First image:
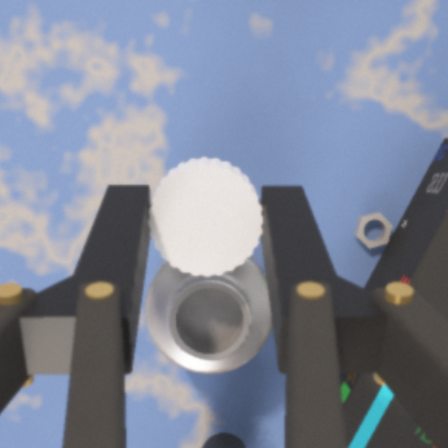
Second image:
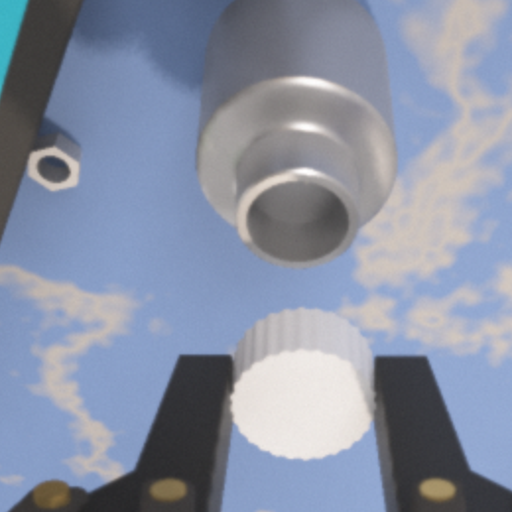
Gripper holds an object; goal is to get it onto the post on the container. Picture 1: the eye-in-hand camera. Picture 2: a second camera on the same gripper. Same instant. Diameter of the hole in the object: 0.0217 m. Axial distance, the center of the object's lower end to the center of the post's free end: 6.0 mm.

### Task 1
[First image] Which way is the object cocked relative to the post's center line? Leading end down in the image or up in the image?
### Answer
Up
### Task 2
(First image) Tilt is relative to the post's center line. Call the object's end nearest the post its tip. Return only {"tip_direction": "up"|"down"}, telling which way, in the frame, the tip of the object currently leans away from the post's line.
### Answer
{"tip_direction": "up"}
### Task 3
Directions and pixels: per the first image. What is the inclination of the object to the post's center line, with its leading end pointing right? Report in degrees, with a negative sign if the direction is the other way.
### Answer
0
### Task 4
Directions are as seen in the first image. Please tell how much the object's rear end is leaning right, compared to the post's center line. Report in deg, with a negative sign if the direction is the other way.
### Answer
0
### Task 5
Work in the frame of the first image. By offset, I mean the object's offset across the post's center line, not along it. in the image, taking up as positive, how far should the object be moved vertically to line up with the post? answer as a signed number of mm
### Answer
-27.7 mm
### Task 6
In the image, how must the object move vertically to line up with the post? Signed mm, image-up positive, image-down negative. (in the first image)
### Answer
-27.7 mm
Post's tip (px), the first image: [209, 321]
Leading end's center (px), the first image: [205, 211]
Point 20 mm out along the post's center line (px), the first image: [209, 338]
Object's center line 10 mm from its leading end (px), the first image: [205, 220]
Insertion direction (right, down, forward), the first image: [-0.03, -0.12, 0.99]
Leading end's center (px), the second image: [303, 364]
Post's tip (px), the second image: [297, 223]
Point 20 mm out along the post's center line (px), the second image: [298, 310]
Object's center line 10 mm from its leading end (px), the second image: [303, 400]
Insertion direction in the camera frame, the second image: [-0.03, -0.80, 0.60]
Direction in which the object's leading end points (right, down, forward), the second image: [-0.03, -0.70, 0.71]
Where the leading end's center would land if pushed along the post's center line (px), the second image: [303, 340]
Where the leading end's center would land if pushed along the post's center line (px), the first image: [206, 209]
